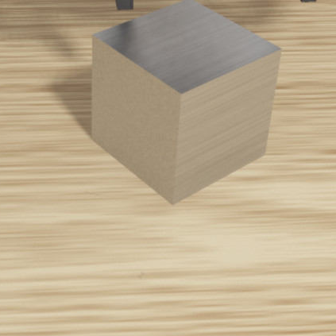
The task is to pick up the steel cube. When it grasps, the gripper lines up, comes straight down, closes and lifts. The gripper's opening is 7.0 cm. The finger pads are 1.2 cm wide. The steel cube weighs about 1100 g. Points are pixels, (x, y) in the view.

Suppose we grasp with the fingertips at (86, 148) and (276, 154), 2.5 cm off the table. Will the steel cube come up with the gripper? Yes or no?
No
